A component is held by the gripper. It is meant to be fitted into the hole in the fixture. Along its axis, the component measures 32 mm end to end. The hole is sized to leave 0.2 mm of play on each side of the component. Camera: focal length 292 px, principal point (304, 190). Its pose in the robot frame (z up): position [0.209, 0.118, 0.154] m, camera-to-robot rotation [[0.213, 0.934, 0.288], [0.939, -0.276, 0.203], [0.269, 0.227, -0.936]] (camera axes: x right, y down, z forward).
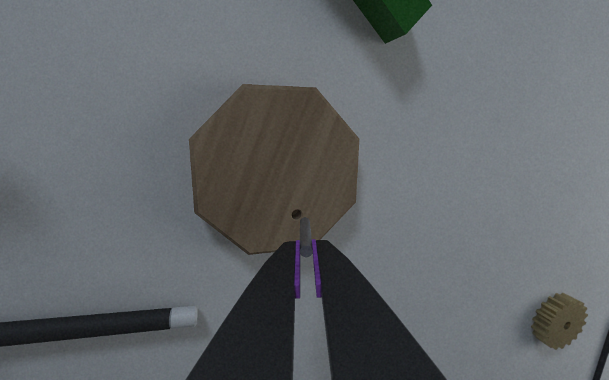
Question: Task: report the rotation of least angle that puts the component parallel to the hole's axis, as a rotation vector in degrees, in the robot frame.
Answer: [-15, 3, 0]

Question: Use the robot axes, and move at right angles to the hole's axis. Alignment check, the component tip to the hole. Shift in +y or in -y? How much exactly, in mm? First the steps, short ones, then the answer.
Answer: Move right ≈ -1.6 mm, along [0.22, 0.98, 0.00]
Move down in the image ≈ -0.6 mm, along [0.98, -0.22, 0.00]
y: -1.6 × 0.98 + -0.6 × -0.22 = -1.4 mm
Final answer: -y, 1.4 mm

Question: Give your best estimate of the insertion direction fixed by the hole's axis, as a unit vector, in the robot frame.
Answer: [0.00, 0.00, -1.00]

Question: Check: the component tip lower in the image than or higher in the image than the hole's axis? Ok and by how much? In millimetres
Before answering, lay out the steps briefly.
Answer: Tip at (304, 222), hole at (296, 215)
Gap along the axis ≈ 9.9 mm
Pushed straight in, it lands at (299, 215)
Its miss has a component of 1.0 px down in the image
Scale that way ≈ 1.84 px/mm
Offset = 1.0 / 1.84 = 0.5 mm
Final answer: Lower, 0.5 mm

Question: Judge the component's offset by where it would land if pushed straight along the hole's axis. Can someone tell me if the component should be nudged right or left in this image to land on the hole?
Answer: It should be nudged left.

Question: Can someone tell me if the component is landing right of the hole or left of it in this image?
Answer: It's landing right of it.

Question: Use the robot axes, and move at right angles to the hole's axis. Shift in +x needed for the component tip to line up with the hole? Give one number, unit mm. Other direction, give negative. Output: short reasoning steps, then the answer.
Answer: Move right ≈ -1.6 mm, along [0.22, 0.98, 0.00]
Move down in the image ≈ -0.6 mm, along [0.98, -0.22, 0.00]
x: -1.6 × 0.22 + -0.6 × 0.98 = -0.9 mm
Final answer: -0.9

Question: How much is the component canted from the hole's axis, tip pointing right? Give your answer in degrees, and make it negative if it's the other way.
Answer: 15

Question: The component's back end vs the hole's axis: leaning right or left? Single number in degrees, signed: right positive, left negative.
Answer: -15

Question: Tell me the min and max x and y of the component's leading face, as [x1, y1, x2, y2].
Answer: [299, 217, 309, 226]

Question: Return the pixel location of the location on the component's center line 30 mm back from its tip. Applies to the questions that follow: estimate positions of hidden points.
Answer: (306, 249)

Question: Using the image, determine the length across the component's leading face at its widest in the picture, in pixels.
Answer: 10 px

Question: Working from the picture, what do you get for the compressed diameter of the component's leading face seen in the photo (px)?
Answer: 9 px

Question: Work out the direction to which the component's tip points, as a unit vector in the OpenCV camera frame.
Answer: [-0.01, -0.24, 0.97]

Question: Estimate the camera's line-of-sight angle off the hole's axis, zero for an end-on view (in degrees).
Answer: 23°

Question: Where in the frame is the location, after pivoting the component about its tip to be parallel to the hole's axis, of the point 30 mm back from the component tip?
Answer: (325, 247)
